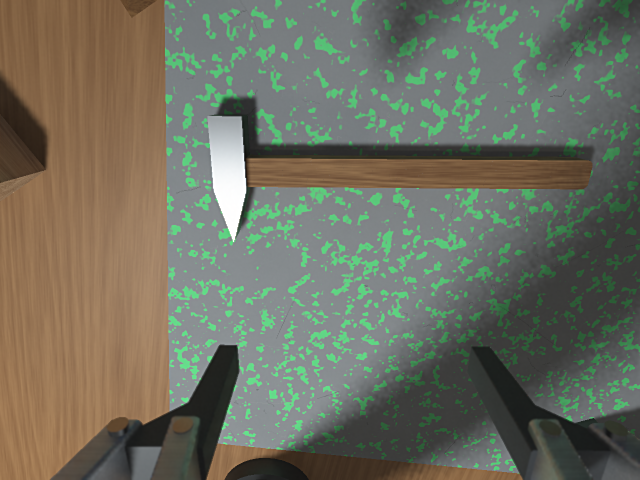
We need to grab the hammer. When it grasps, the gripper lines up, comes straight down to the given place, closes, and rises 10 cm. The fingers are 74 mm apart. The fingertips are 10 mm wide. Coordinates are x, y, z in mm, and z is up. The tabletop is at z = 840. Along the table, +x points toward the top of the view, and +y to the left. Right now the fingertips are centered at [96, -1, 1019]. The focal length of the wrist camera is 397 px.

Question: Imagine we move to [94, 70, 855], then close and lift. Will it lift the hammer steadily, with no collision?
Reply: Yes.
